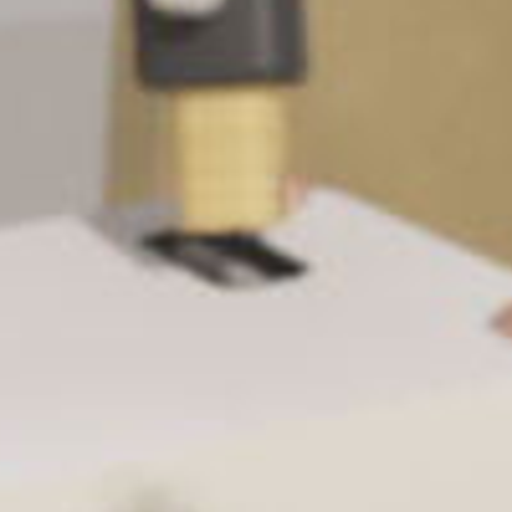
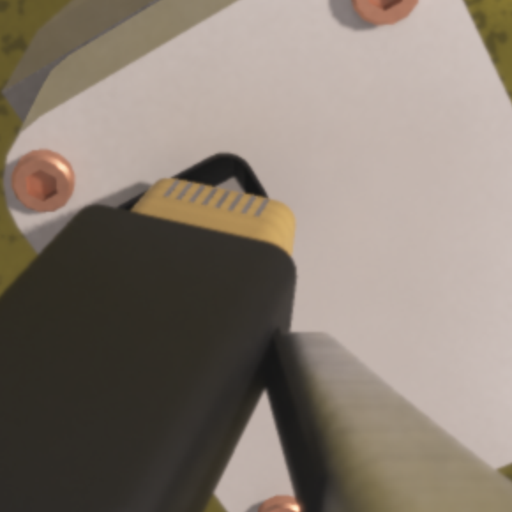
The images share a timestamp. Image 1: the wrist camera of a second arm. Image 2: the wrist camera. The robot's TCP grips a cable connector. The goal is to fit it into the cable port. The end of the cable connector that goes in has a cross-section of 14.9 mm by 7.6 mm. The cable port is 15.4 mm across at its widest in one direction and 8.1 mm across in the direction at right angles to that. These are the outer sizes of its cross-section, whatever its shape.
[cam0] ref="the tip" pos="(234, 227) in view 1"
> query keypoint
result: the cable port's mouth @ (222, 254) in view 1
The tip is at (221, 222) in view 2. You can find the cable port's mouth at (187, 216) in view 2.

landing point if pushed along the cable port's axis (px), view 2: (222, 207)
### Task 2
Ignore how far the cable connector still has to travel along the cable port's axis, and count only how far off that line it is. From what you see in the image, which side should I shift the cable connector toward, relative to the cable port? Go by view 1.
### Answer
The left
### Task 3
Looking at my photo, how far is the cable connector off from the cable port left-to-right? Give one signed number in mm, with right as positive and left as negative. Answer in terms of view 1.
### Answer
+1 mm
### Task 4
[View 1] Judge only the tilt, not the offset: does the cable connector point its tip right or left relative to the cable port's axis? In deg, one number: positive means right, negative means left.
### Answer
2
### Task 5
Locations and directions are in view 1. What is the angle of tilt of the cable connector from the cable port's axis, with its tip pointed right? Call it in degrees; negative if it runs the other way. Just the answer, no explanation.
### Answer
2
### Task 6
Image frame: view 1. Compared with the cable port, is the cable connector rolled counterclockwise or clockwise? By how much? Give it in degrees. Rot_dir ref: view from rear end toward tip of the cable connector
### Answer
clockwise, 34°
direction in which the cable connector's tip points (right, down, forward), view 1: [0.07, 1.00, 0.02]
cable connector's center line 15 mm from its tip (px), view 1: (222, 35)
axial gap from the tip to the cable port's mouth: 0.3 cm
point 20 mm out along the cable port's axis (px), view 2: (176, 317)
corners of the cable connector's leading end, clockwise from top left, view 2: (151, 172), (298, 203), (290, 271), (149, 239)
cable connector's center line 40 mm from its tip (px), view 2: (38, 485)
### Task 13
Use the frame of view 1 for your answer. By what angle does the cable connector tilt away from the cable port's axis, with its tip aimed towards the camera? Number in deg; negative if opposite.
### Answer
17
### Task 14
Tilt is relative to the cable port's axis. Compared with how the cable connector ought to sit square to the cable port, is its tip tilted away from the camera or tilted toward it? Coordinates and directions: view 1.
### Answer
Toward it
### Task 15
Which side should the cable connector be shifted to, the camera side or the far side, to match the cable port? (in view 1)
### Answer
The far side, 3 mm.
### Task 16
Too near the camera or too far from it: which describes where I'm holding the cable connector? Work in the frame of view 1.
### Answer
Too near the camera.
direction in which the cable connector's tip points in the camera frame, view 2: [0.35, -0.52, 0.78]
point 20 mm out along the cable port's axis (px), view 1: (217, 10)
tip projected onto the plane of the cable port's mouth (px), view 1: (235, 268)
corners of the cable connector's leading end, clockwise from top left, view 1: (174, 232), (196, 227), (290, 221), (276, 226)
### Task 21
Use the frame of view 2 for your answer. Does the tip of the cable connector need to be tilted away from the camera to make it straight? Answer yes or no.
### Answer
yes
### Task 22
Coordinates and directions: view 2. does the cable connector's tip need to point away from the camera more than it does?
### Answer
yes
